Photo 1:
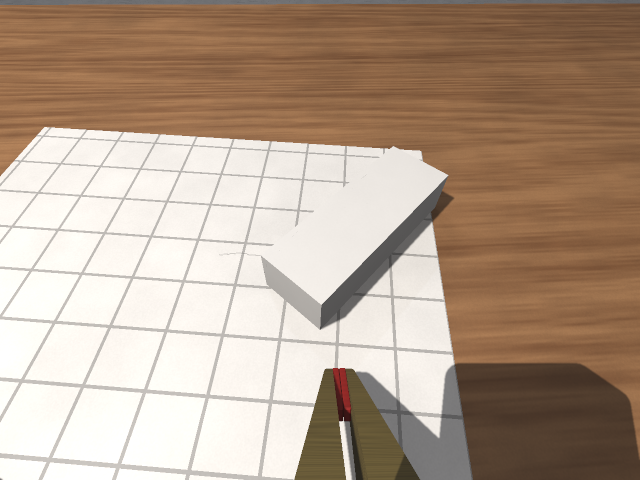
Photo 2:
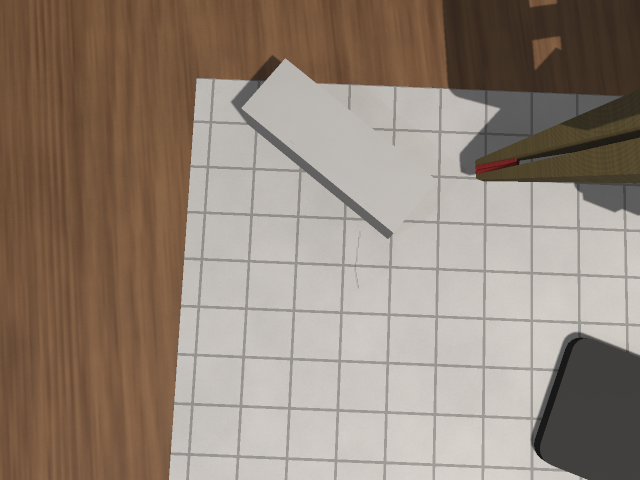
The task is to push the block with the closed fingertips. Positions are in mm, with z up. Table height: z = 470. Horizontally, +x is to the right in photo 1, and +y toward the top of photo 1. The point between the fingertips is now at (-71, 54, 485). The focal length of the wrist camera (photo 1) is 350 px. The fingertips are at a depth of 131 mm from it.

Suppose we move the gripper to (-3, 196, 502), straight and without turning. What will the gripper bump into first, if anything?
The block
